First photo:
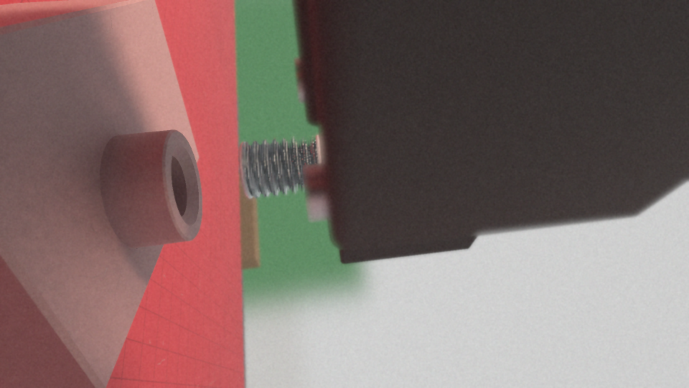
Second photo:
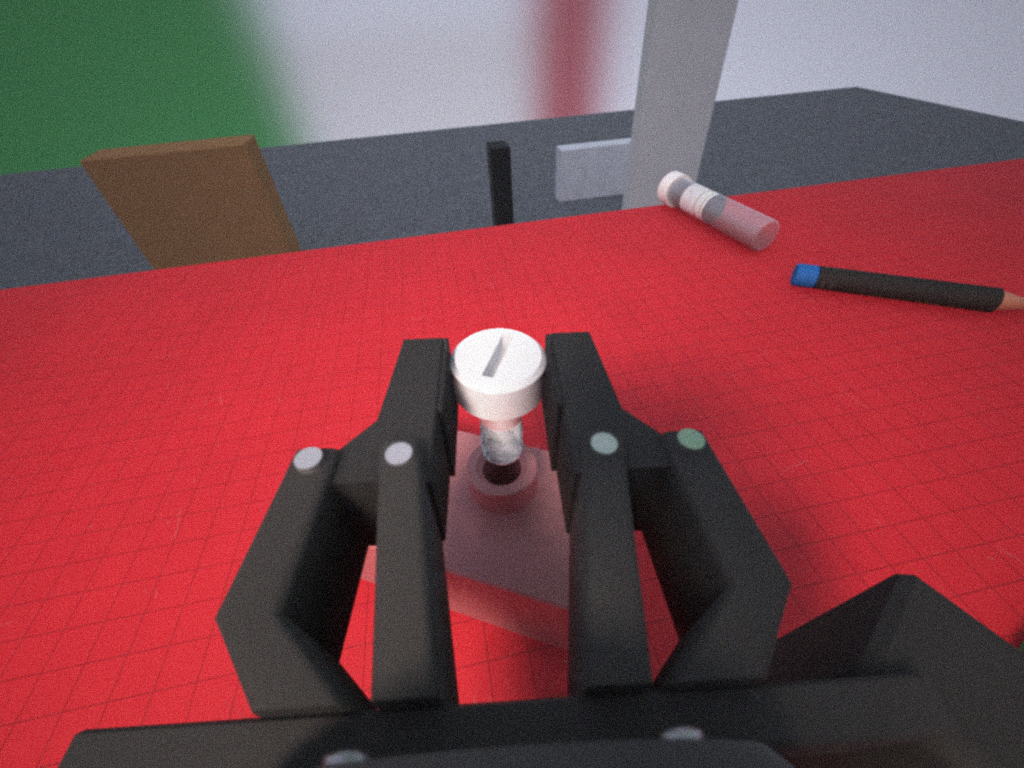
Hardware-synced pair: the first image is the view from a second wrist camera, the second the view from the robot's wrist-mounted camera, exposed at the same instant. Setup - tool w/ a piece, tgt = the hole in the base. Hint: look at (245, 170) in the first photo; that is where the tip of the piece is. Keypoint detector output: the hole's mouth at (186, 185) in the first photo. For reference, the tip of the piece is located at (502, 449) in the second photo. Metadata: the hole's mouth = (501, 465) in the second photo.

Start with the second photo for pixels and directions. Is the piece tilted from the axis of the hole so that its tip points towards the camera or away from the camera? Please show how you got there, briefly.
If it were straight, the piece would be seen about 38° from end-on
It's seen about 37° from end-on
Its back end leans 38 - 37 = 1° towards the camera, so its tip points away from the camera
Answer: away

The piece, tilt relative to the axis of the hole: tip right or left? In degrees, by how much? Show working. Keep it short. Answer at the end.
Tip at (502, 449)
30 mm back along its center line: (498, 376)
If it were straight, that would be at (494, 374)
The difference has a component of 4.3 px right
At about 4.05 px/mm, that's 4.3 / 4.05 = 1.1 mm
Its back end leans asin(1.1 / 30) = 2° that way, so its tip points left
Answer: 2° left

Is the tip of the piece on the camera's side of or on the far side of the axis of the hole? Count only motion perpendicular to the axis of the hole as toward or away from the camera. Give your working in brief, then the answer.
The second photo: tip at (502, 449), hole at (501, 465)
The first photo: tip at (245, 170), hole at (186, 185)
Let g be the gap along the axis, d the offset away from the second photo's camera, and s the offset to the right in the second photo
s ≈ 0.8 mm
In the second photo it looks 4.5 mm out along the axis: 0.59 g + 0.81 d = 4.5
In the first photo it looks 11.2 mm out along the axis: 0.96 g + 0.23 d - 0.18 s = 11.2
Solving: g = 12.7 mm, d = -3.7 mm
Answer: camera's side
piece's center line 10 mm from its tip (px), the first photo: (294, 165)
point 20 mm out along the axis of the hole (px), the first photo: (283, 174)
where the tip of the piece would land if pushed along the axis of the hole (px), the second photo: (504, 474)
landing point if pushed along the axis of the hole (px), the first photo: (180, 177)
